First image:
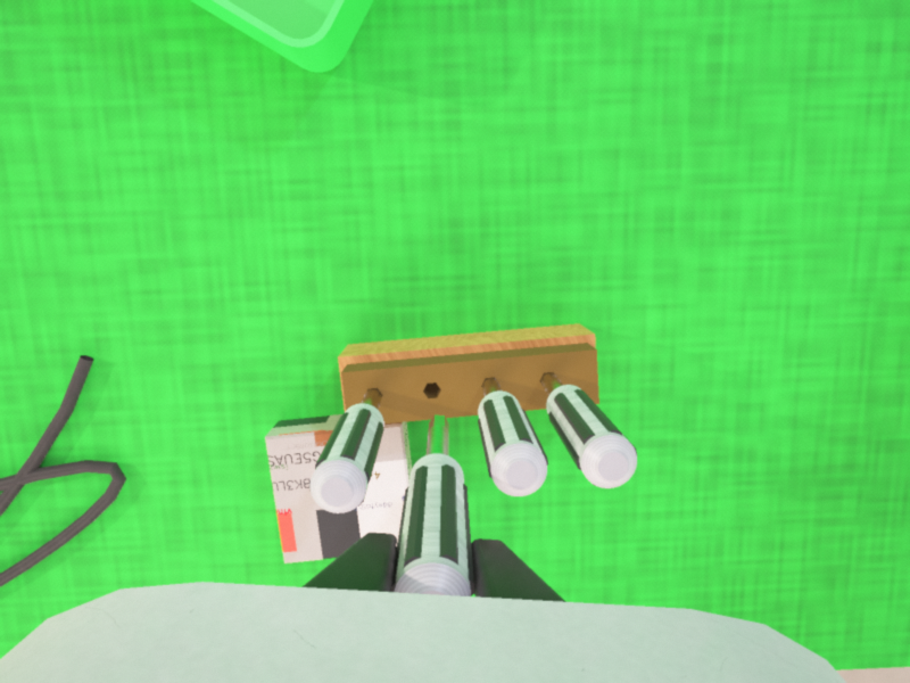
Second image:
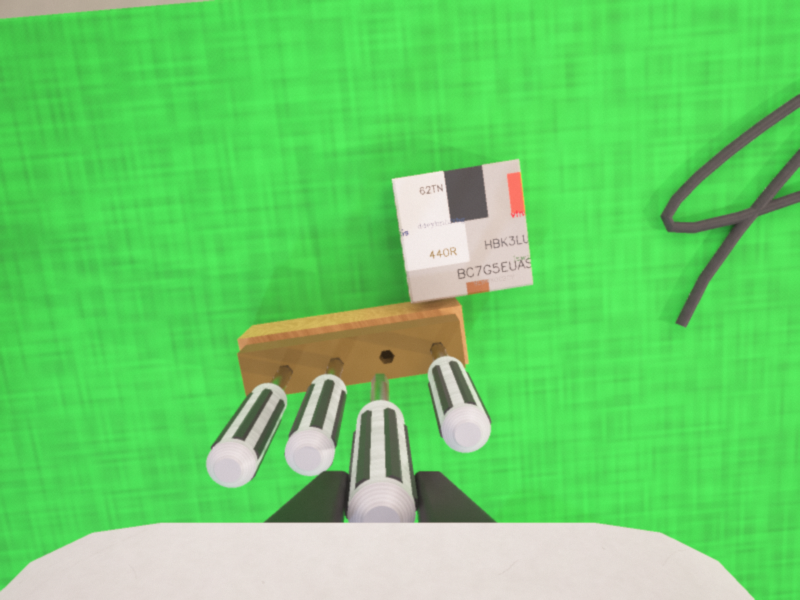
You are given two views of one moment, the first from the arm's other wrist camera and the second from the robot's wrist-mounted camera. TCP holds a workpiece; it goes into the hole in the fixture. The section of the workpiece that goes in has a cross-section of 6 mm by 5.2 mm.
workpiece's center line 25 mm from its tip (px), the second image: [380, 405]
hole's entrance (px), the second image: [386, 356]
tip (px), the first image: [439, 423]
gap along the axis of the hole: 33 mm
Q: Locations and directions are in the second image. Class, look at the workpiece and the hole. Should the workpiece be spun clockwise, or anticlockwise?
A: anticlockwise
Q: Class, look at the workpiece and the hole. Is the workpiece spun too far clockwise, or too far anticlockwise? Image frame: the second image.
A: clockwise
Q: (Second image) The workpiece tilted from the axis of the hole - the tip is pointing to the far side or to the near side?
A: far side
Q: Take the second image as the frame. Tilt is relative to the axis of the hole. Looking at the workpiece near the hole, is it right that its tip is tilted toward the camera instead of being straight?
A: No
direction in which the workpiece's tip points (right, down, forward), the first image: [-0.01, -0.21, 0.98]
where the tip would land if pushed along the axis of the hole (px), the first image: [438, 394]
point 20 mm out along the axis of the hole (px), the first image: [431, 406]
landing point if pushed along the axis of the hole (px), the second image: [380, 354]
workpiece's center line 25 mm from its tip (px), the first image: [437, 455]
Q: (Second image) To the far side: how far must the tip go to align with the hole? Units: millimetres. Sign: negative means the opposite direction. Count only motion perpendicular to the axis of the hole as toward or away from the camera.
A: 1
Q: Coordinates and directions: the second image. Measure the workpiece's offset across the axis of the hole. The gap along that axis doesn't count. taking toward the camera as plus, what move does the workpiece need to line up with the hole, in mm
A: -1 mm
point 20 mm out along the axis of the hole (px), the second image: [387, 372]
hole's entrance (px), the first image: [432, 390]
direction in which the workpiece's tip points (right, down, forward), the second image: [-0.04, -0.14, 0.99]
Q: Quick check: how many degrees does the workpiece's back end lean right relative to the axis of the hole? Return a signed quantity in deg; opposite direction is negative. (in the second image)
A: 1
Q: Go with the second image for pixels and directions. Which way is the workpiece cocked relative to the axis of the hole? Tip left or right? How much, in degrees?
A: 1° left
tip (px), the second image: [379, 380]
